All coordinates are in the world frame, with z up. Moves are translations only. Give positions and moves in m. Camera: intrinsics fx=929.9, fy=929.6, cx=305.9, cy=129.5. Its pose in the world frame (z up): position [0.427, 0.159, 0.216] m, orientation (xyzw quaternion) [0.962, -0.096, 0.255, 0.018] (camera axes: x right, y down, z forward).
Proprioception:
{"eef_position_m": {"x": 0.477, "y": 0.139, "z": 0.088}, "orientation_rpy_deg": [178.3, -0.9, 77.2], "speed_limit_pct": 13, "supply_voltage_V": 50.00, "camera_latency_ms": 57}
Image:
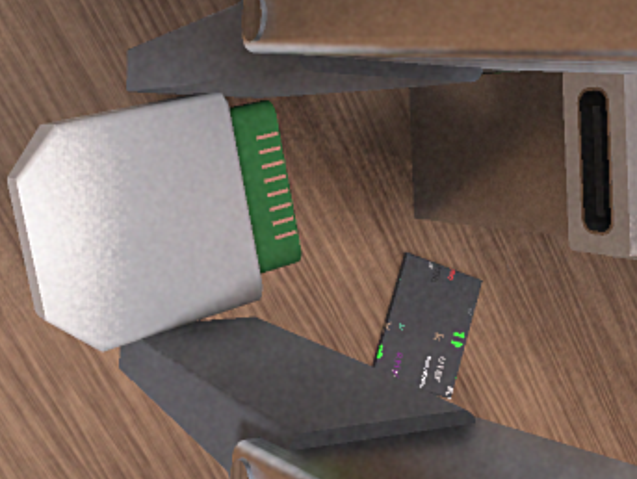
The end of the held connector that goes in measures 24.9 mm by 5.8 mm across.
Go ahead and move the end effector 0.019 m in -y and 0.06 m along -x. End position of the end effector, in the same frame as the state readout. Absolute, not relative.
{"x": 0.417, "y": 0.120, "z": 0.088}

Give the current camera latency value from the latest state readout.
57 ms

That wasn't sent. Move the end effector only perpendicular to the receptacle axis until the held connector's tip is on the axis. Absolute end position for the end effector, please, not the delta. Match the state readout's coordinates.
{"x": 0.477, "y": 0.139, "z": 0.092}
